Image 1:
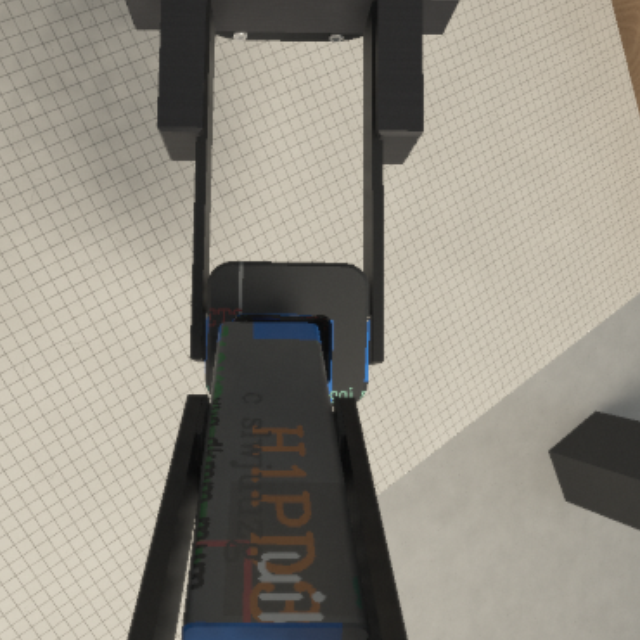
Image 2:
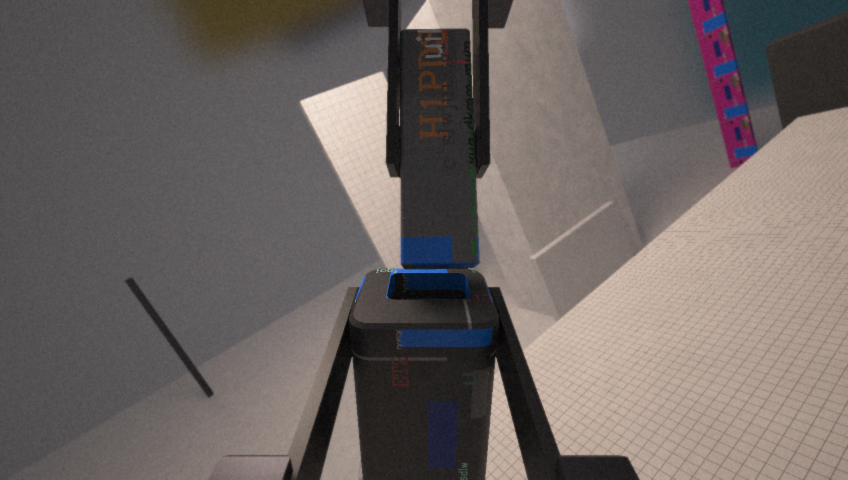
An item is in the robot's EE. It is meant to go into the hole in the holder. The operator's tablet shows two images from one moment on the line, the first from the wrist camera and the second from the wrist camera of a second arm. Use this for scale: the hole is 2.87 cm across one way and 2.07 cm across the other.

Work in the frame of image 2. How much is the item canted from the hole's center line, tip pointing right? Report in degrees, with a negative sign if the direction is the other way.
2
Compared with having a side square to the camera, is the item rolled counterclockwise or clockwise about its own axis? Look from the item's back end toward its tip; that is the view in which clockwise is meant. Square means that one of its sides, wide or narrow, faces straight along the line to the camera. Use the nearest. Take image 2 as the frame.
counterclockwise
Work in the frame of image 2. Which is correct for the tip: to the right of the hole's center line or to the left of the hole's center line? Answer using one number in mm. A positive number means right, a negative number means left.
3.7
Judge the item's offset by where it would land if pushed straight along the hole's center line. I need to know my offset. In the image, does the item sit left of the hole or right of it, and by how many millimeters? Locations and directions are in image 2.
Right of it, 3.7 mm
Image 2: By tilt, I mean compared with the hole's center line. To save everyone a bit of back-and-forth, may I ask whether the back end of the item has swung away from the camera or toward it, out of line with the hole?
Away
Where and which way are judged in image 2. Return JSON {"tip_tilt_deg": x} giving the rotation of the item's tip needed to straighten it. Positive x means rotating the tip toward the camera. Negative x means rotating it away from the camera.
{"tip_tilt_deg": -30}
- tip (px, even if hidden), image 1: (268, 351)
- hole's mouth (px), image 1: (281, 350)
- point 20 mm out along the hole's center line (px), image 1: (283, 351)
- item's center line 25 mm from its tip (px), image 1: (269, 406)
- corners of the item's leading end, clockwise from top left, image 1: (220, 322), (317, 323), (313, 378), (221, 377)
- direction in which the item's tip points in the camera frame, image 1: [-0.01, -0.49, 0.87]
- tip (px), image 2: (439, 266)
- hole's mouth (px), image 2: (428, 285)
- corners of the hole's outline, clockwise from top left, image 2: (391, 272), (465, 272), (472, 299), (386, 299)
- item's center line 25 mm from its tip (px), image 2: (437, 198)
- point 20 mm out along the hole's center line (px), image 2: (429, 232)
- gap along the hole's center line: 7.2 mm
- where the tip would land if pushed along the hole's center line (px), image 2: (439, 284)
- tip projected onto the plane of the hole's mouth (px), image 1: (268, 351)
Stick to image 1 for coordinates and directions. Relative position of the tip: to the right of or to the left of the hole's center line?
left
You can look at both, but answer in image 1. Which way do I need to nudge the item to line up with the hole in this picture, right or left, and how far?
Right, 3.8 mm
